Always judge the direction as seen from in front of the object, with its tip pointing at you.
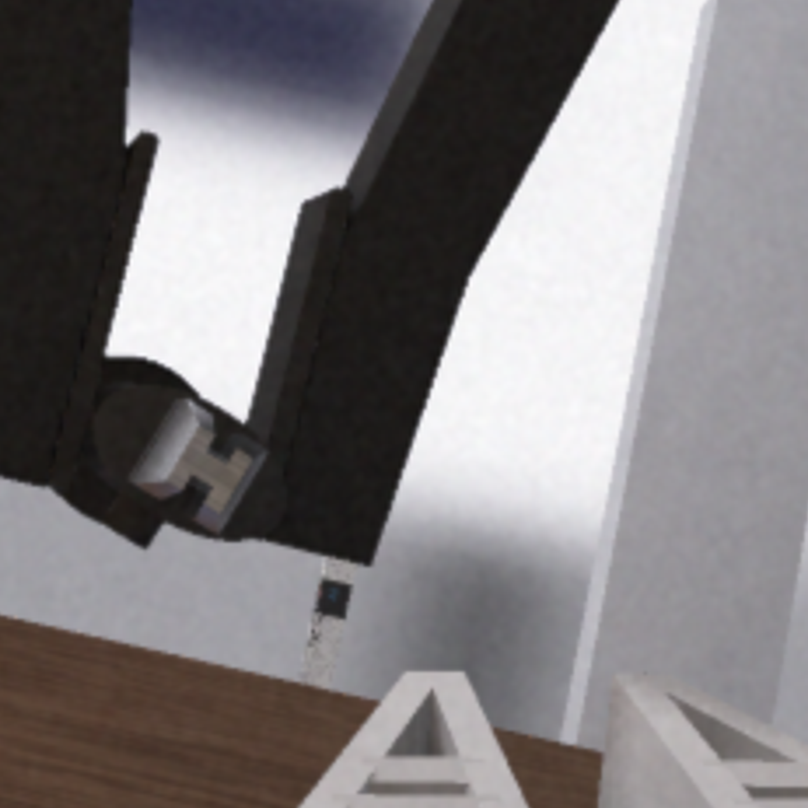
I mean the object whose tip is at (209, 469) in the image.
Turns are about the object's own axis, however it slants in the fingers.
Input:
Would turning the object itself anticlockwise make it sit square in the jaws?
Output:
yes
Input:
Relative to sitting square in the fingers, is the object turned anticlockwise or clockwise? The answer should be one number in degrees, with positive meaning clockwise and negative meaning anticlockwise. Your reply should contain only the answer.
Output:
17
